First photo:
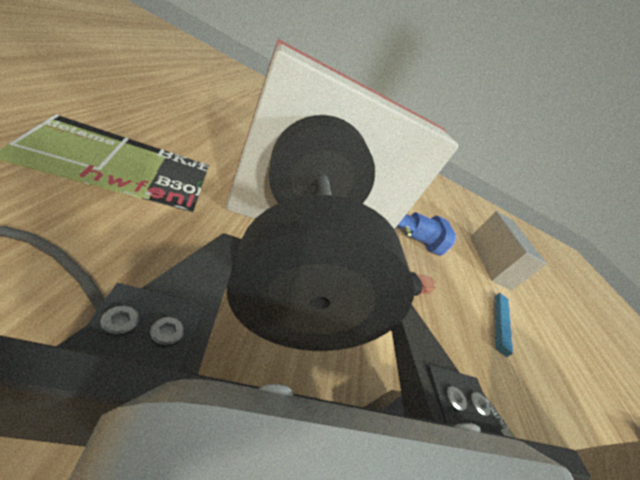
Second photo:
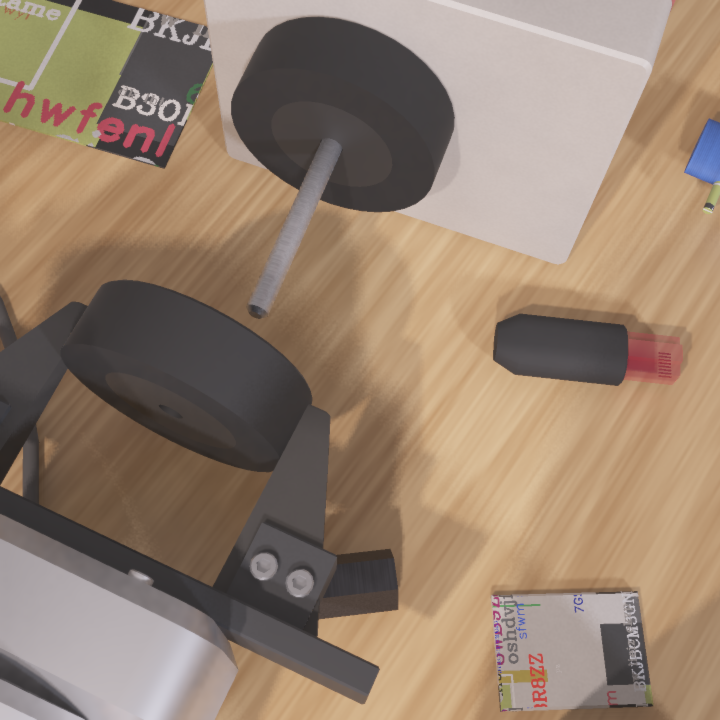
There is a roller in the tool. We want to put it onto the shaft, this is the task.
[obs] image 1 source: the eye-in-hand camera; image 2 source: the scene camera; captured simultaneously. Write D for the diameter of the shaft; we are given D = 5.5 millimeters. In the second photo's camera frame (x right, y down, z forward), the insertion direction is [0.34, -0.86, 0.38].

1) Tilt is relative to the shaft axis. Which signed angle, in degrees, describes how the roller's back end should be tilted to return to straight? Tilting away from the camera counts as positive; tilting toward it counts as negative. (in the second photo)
-2°
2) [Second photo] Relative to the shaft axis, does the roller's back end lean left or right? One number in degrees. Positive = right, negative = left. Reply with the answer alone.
-4
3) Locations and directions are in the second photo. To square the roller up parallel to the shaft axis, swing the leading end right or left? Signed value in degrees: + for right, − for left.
-4
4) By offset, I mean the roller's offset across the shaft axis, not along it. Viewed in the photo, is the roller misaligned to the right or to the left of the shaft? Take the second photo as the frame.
Left
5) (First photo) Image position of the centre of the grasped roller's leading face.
(320, 262)
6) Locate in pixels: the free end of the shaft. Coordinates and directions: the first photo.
(334, 246)
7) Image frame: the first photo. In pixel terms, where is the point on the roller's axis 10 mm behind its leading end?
(320, 285)
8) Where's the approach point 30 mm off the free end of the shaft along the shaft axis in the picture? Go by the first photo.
(345, 313)
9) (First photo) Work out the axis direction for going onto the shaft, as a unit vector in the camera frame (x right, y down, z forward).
[-0.08, -0.65, 0.75]
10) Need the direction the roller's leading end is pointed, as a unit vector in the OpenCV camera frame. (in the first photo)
[0.00, -0.64, 0.77]
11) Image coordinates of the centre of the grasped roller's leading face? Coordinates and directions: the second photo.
(206, 348)
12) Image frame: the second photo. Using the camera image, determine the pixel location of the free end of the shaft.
(255, 315)
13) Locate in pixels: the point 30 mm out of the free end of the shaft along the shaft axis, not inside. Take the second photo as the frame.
(202, 431)
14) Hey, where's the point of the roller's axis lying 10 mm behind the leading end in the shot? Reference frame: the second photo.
(185, 385)
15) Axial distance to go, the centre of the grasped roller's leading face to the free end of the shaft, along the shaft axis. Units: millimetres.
11.7 mm
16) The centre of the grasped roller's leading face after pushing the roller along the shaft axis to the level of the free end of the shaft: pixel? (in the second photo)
(226, 304)
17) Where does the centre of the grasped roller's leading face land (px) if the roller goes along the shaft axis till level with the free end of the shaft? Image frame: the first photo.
(317, 240)
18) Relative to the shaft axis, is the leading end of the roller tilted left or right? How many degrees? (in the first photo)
4 deg right
